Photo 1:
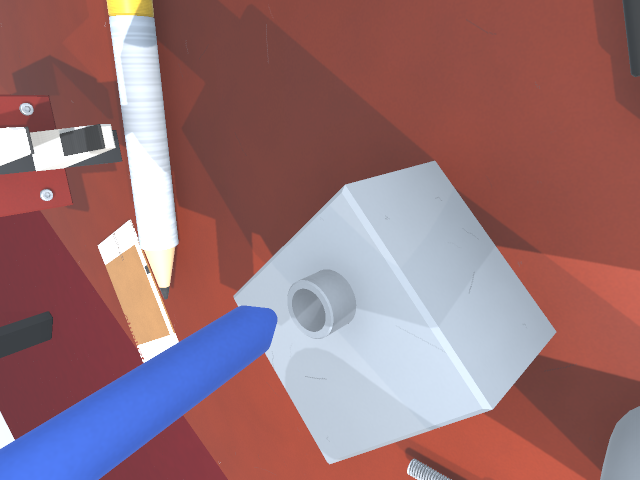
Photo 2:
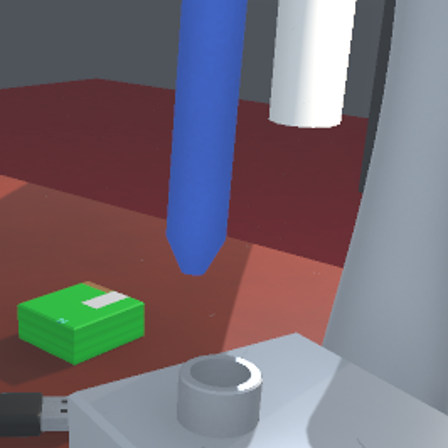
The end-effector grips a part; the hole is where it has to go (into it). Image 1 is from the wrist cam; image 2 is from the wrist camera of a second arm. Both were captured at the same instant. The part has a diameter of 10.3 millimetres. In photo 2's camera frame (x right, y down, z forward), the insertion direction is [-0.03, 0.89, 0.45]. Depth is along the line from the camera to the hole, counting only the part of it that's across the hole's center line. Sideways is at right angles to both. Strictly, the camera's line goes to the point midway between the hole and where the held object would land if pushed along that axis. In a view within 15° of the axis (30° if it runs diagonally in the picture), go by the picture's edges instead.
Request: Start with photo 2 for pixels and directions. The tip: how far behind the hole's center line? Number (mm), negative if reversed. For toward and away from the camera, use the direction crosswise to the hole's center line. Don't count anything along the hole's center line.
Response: 5.2
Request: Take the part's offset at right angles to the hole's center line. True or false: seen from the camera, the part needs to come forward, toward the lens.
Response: True
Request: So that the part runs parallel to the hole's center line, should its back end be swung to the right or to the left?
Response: left
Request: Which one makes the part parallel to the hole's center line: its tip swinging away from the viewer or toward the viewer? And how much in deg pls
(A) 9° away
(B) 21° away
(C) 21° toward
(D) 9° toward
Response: A
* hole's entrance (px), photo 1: (308, 310)
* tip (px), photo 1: (269, 316)
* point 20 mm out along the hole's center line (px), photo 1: (243, 343)
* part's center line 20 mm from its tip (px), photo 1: (198, 365)
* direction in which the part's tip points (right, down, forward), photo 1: [0.53, -0.29, 0.80]
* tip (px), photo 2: (193, 272)
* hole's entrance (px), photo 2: (220, 372)
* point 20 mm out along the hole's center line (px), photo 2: (228, 264)
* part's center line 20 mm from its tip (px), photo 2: (202, 153)
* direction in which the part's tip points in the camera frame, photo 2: [-0.07, 0.95, 0.30]
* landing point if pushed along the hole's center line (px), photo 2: (188, 357)
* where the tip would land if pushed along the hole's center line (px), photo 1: (322, 291)
